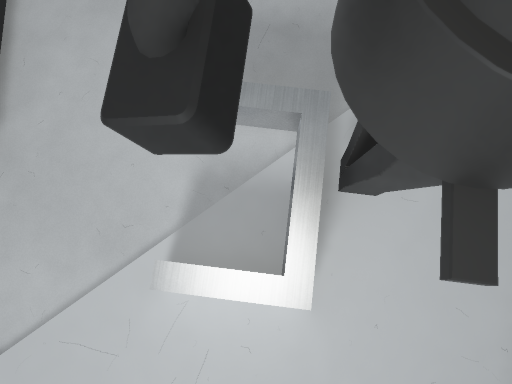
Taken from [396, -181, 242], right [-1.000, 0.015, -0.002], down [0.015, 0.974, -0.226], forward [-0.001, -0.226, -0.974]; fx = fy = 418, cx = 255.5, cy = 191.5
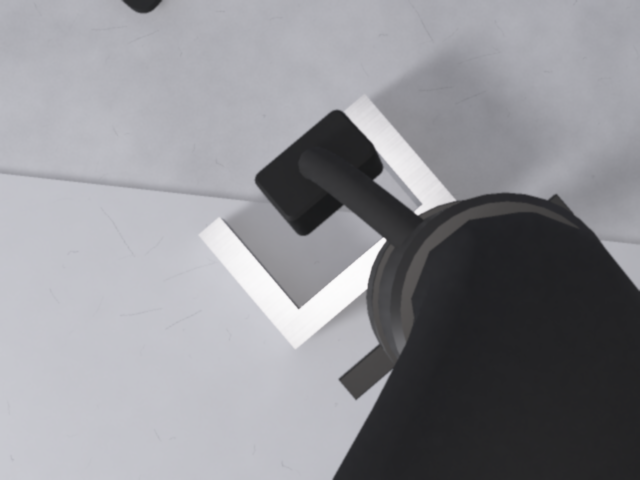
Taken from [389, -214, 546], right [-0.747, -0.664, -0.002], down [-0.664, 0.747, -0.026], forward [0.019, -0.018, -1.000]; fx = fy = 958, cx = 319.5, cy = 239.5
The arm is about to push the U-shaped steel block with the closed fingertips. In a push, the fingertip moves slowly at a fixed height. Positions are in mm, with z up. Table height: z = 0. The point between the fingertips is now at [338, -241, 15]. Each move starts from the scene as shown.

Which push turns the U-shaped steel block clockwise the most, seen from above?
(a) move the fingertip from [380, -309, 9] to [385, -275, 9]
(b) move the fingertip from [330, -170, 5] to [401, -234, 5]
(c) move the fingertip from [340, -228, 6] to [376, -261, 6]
(b)
